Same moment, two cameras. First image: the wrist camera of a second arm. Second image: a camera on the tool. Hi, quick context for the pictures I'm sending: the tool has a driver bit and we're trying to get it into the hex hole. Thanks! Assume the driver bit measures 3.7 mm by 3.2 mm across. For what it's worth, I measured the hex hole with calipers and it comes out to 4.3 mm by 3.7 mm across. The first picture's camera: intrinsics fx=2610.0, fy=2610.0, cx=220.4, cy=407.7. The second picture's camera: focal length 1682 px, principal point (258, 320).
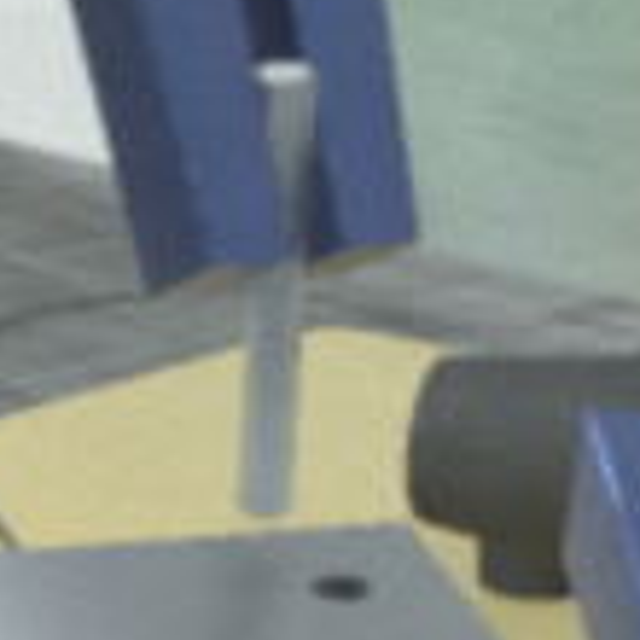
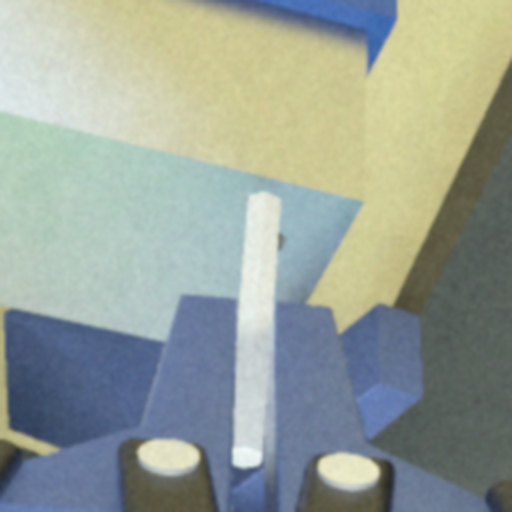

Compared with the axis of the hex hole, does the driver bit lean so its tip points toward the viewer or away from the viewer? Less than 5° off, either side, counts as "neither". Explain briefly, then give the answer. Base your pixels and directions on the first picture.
Tip at (264, 510)
30 mm back along its center line: (287, 70)
If it were straight, that would be at (280, 63)
The difference has a component of 6.5 px toward the viewer
At about 3.88 px/mm, that's 6.5 / 3.88 = 1.7 mm
Its tail end leans asin(1.7 / 30) = 3° that way, so its tip points away from the viewer
Final answer: neither
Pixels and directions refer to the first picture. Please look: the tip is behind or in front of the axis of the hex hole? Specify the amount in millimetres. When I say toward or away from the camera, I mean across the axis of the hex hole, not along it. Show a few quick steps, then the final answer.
The first picture: tip at (264, 510), hex hole at (341, 587)
The second picture: tip at (264, 201), hex hole at (267, 240)
Let g be the gap along the axis, d the offset away from the first picture's camera, and s the offset to the right in the first picture
s ≈ -5.2 mm
In the first picture it looks 4.8 mm out along the axis: 0.91 g + 0.42 d + 0.01 s = 4.8
In the second picture it looks -3.9 mm out along the axis: 0.77 g - 0.54 d + 0.34 s = -3.9
Solving: g = 2.1 mm, d = 7.0 mm
Final answer: behind, 7.0 mm
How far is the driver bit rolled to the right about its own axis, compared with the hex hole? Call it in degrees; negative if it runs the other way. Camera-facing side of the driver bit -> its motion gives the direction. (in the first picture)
13
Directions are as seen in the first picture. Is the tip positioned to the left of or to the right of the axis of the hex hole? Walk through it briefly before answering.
Tip at (264, 510), hex hole at (341, 587)
Gap along the axis ≈ 2.1 mm
Pushed straight in, it lands at (263, 539)
Its miss has a component of 79.8 px to the left
Scale that way ≈ 15.44 px/mm
Offset = 79.8 / 15.44 = 5.2 mm
Final answer: left
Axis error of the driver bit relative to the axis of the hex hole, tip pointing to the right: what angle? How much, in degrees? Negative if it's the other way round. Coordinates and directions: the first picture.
-1
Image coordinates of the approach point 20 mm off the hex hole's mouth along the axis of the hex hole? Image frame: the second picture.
(259, 394)
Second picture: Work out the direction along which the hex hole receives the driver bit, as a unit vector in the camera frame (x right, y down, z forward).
[0.05, -0.80, 0.60]
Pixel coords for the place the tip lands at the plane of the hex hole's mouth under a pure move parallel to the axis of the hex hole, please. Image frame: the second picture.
(265, 185)
